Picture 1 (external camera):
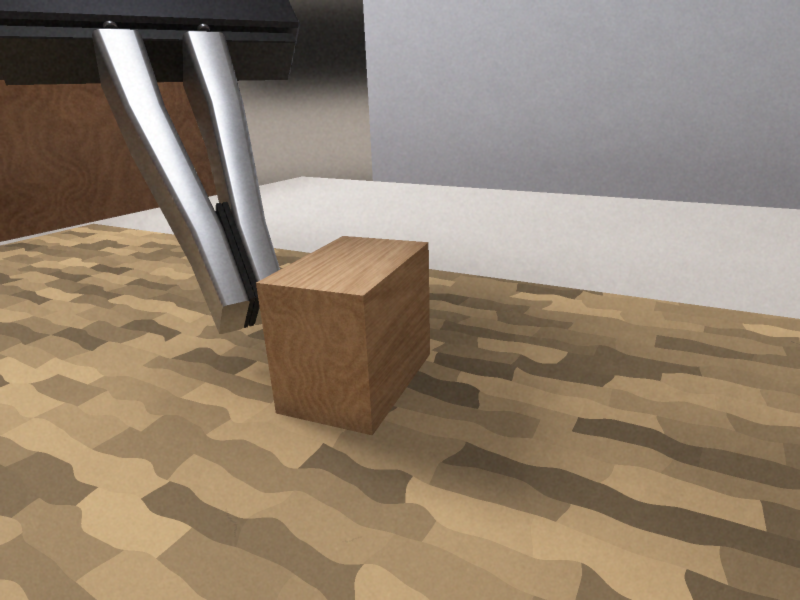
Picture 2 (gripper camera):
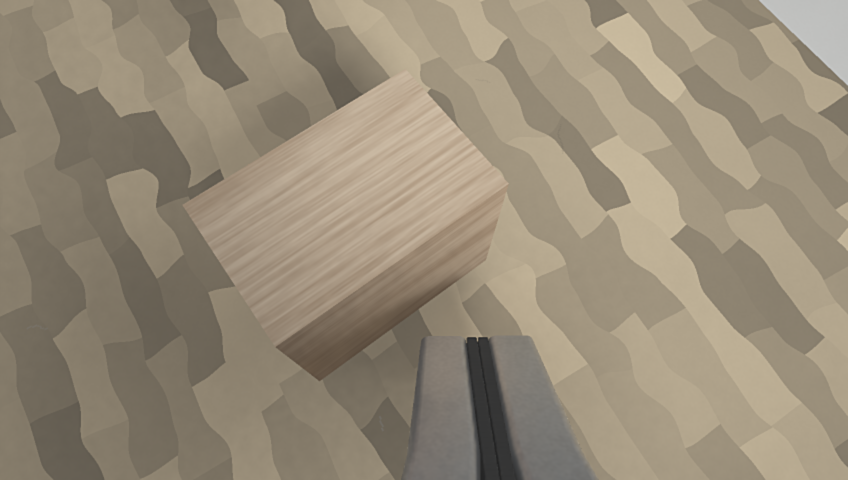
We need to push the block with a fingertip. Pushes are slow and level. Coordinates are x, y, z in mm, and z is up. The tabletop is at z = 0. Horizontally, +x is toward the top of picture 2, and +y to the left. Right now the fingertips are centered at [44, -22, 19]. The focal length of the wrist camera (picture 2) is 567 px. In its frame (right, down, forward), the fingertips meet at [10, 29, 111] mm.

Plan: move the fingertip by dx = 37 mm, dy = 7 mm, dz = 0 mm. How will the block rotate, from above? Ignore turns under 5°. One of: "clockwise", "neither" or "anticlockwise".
anticlockwise

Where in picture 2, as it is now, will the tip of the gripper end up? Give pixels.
[439, 216]

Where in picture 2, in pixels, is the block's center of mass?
[359, 237]

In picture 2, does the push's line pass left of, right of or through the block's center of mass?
Right of it

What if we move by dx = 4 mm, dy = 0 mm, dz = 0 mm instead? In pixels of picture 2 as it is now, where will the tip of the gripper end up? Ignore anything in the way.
[474, 365]

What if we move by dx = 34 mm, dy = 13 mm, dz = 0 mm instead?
[408, 228]

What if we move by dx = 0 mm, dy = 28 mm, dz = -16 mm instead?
[344, 397]

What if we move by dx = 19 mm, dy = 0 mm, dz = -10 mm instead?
[468, 305]

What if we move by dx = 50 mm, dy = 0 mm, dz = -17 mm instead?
[463, 195]

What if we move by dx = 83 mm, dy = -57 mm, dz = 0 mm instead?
[693, 45]
